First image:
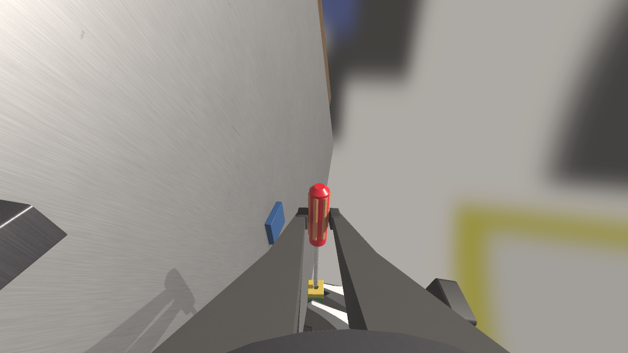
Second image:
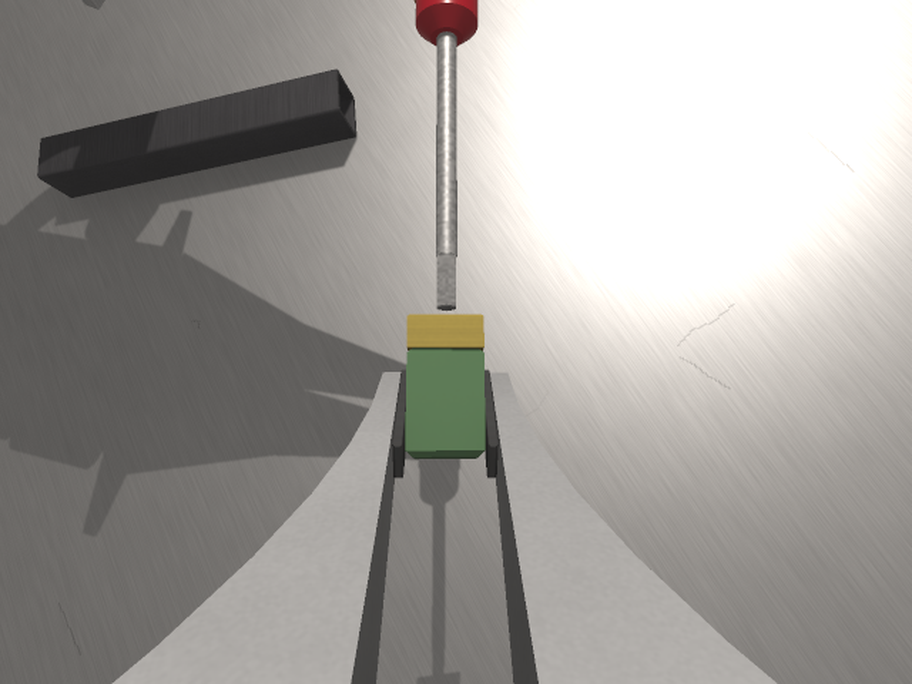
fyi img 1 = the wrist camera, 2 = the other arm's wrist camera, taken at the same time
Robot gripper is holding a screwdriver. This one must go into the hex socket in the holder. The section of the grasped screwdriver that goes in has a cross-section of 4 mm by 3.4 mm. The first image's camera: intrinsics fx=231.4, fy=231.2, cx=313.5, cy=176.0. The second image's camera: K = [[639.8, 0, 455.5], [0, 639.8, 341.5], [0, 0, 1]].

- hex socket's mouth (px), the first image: (315, 286)
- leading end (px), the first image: (315, 284)
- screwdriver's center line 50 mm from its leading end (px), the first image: (317, 247)
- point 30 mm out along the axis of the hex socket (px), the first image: (316, 266)
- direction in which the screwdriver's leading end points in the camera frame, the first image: [-0.02, 0.82, 0.57]
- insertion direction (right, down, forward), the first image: [-0.02, 0.82, 0.57]
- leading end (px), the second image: (446, 308)
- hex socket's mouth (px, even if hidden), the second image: (445, 323)
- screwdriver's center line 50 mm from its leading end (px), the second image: (446, 64)
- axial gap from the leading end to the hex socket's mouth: 3 mm
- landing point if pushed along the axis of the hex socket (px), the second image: (446, 323)
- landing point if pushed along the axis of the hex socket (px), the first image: (315, 286)
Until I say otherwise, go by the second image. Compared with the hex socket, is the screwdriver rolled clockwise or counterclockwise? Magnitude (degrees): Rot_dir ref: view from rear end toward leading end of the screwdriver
Can't tell exactly from this view: probably between 8° clockwise and 23° counterclockwise. I'd look again from closer, or from another side.
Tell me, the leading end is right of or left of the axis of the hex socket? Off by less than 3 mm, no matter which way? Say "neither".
neither
